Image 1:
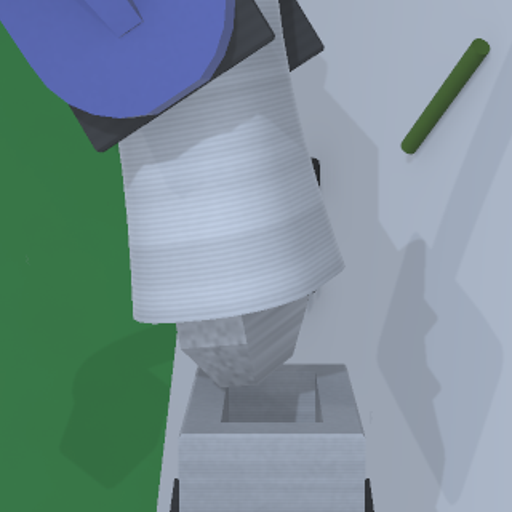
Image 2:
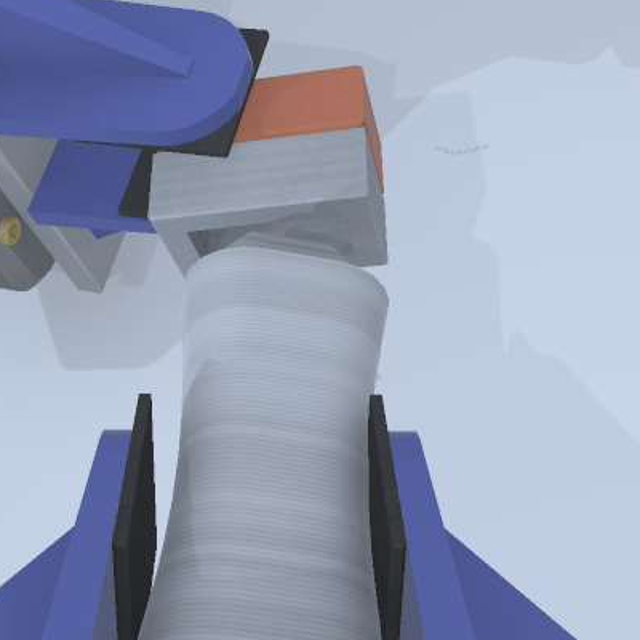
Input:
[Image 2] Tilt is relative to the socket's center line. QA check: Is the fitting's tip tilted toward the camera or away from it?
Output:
The tip is tilted 10° away from the camera.
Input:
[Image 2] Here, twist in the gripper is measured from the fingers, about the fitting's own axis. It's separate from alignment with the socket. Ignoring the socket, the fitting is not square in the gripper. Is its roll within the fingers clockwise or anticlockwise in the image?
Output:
Clockwise
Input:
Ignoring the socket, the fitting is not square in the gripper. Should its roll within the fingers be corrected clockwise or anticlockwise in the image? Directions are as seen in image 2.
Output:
Anticlockwise
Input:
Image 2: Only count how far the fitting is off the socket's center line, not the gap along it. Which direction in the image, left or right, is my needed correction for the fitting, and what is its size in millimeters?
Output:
Left, 2 mm
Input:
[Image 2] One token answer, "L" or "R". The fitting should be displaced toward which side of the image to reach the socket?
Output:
L
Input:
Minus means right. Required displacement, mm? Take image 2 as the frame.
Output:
2 mm
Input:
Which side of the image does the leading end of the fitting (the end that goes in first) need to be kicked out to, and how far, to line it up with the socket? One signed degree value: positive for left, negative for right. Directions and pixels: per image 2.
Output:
3°
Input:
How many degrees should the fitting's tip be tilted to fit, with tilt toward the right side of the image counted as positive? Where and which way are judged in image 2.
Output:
-3°
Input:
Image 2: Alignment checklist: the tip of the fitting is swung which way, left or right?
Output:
right
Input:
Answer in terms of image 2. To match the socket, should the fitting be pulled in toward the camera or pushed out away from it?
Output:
Pushed out
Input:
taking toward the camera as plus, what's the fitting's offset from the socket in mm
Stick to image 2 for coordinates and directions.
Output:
+2 mm
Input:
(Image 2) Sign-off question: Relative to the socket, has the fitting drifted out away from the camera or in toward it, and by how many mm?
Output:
In toward the camera, 2 mm
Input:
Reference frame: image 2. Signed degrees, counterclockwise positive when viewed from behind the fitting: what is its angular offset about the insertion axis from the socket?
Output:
-23
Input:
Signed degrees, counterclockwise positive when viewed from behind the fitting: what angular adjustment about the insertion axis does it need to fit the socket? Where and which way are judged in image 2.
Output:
+23
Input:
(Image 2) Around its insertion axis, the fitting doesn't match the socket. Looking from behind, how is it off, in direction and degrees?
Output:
Clockwise by 23°
